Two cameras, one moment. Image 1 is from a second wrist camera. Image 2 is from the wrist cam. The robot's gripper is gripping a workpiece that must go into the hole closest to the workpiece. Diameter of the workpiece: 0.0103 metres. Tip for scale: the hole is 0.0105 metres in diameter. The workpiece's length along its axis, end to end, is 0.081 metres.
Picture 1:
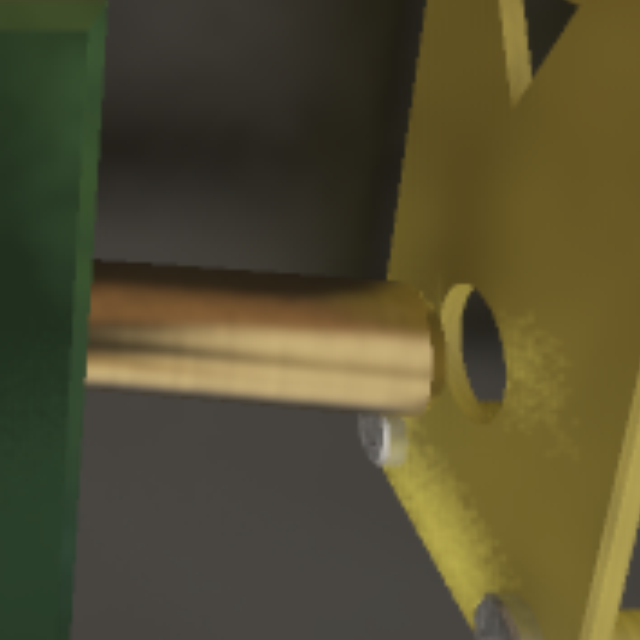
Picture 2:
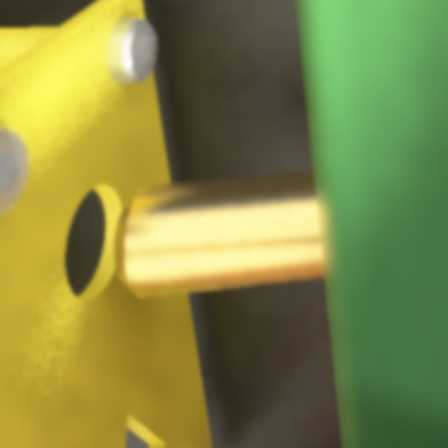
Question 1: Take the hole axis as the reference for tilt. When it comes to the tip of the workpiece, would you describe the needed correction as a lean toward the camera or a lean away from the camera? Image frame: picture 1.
Away
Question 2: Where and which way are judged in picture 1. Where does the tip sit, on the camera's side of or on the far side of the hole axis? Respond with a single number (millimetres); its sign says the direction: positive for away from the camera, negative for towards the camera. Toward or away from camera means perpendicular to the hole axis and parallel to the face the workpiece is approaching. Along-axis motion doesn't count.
0
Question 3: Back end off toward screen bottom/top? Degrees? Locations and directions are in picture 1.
Toward screen top, 3.4°
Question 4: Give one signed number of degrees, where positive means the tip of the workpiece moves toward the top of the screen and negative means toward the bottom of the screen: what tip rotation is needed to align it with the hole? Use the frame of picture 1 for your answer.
3.4
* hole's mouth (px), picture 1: (470,352)
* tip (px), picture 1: (430,351)
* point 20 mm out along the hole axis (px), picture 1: (211,347)
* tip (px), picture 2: (128,241)
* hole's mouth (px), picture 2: (95,241)
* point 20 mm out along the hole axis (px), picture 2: (306,236)
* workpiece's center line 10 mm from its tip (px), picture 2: (237,231)
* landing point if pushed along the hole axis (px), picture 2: (95,242)
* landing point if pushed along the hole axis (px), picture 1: (471,351)
